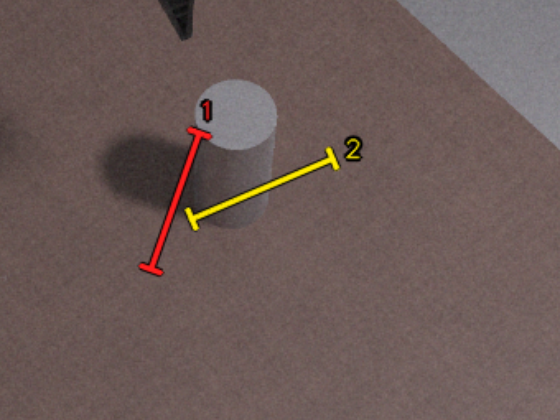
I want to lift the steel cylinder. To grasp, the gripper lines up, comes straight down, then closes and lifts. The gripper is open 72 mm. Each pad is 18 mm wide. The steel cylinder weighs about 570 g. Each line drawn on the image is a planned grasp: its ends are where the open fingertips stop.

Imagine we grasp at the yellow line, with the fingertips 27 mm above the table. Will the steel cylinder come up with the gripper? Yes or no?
Yes
